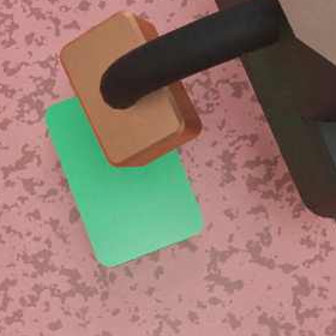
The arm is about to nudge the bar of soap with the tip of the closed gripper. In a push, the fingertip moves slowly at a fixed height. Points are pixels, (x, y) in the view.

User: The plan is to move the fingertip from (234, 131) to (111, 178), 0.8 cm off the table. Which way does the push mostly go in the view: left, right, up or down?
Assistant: left

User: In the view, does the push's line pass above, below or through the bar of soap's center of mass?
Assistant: Through it

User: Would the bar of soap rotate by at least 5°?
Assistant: No.
